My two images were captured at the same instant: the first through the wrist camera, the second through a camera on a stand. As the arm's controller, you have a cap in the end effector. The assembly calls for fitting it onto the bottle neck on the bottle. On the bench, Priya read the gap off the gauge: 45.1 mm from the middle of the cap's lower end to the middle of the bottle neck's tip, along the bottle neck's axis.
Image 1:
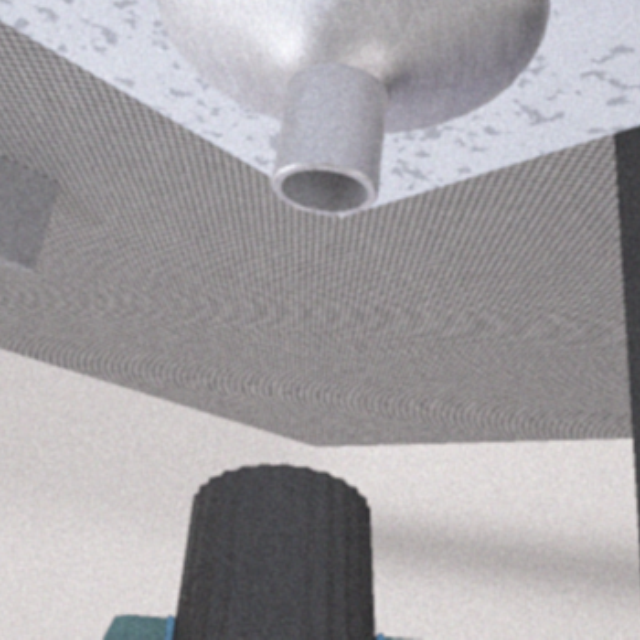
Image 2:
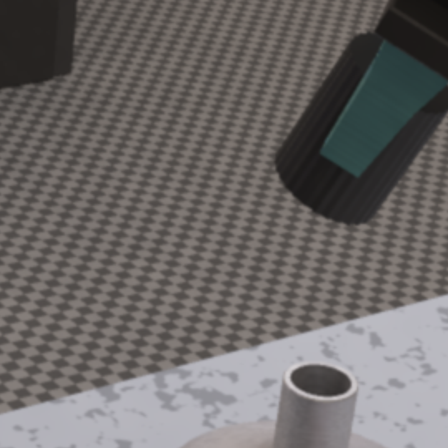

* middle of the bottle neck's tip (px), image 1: (324, 191)
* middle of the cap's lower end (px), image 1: (281, 511)
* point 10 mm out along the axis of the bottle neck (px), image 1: (316, 252)
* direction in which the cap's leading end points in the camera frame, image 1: [0.05, -0.66, 0.75]
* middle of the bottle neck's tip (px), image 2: (320, 380)
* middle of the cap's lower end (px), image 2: (325, 184)
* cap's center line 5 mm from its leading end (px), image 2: (337, 166)
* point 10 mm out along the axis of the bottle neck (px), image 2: (327, 339)
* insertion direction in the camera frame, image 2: [-0.11, 0.84, 0.53]
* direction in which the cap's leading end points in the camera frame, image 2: [-0.46, 0.66, 0.59]
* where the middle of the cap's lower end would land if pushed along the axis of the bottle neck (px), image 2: (296, 374)
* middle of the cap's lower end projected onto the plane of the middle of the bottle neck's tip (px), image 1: (320, 207)

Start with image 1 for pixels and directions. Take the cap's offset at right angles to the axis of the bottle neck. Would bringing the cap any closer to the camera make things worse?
No

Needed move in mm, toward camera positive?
5.4 mm

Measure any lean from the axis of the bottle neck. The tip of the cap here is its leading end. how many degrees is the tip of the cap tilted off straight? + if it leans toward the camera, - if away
-23°

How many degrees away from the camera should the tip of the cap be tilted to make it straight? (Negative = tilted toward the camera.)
-23°

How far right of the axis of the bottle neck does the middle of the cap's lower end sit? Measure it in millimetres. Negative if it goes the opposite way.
-0.3

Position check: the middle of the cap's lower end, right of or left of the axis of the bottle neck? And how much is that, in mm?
left, 0.3 mm

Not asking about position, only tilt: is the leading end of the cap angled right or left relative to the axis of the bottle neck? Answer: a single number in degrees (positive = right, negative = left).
-4

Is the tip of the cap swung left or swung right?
It's swung left.
